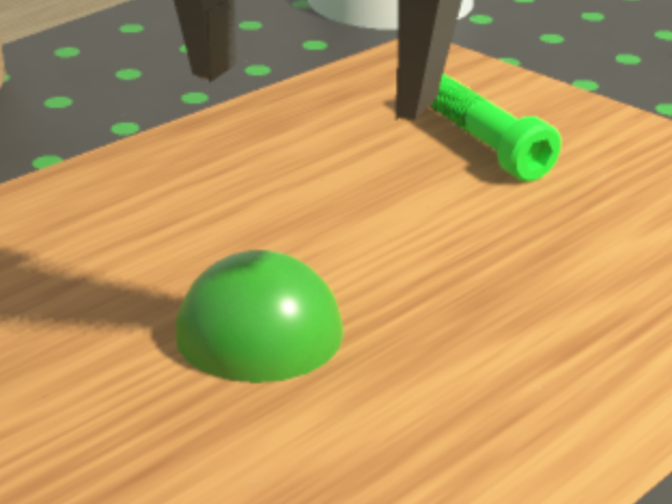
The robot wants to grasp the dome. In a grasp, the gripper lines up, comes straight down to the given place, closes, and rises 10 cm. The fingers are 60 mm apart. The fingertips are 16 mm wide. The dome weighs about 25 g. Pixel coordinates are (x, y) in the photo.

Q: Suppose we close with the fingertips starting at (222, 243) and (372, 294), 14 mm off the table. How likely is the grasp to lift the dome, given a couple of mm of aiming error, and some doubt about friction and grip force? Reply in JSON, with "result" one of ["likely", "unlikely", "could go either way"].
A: {"result": "unlikely"}
